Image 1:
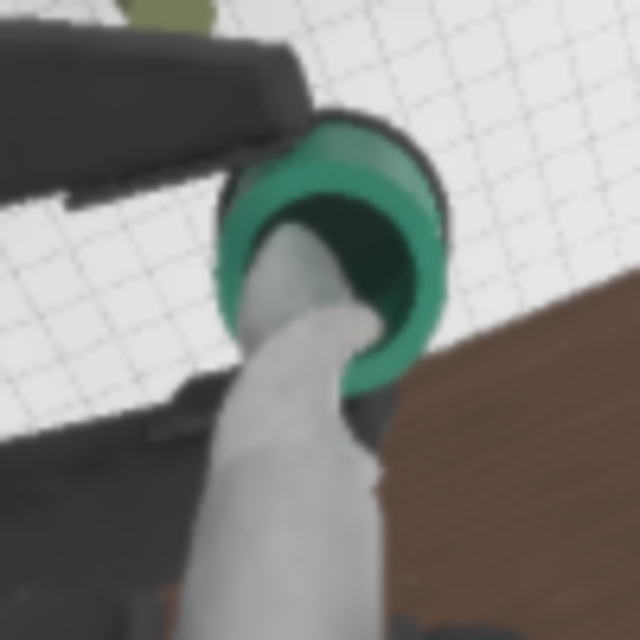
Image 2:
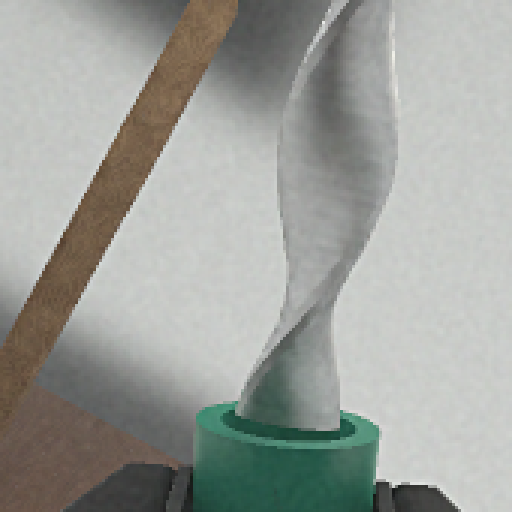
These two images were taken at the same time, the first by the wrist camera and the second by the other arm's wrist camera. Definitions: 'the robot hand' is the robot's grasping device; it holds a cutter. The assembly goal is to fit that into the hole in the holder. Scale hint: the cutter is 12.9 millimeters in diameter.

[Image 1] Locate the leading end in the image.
[314, 284]
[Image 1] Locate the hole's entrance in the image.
[331, 280]
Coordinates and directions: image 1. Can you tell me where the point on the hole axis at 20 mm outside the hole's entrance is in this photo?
[328, 328]
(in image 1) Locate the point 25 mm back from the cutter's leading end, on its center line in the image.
[304, 380]
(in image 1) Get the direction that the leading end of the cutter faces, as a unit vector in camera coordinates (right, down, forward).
[-0.06, -0.50, 0.86]
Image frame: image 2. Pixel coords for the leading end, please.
[288, 419]
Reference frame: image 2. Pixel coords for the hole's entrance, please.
[289, 422]
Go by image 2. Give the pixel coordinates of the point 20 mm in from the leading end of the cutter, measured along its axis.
[319, 250]
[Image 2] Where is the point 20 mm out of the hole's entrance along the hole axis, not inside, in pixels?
[302, 252]
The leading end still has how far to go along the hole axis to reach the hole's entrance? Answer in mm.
0.7 mm
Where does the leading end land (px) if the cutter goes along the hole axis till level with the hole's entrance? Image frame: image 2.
[287, 425]
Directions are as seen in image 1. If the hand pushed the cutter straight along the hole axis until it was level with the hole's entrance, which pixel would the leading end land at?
[314, 283]
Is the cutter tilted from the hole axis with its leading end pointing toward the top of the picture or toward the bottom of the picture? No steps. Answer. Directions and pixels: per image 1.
up
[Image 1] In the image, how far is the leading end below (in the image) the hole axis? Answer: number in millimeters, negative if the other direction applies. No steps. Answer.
0.2
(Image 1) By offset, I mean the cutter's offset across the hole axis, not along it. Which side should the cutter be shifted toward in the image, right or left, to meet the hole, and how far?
Right, 1.6 mm
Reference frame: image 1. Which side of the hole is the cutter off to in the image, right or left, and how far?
Left, 1.6 mm
